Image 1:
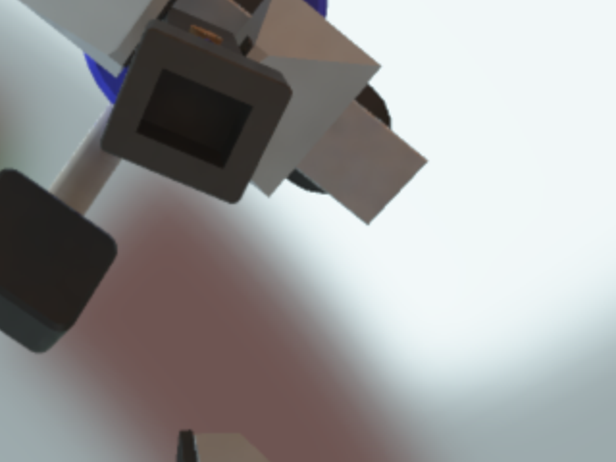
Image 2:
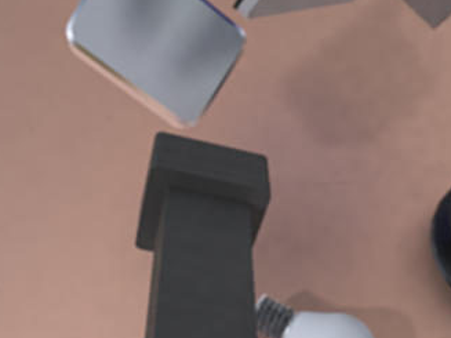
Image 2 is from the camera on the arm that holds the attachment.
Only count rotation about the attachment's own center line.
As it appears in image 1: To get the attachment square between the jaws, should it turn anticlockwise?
no
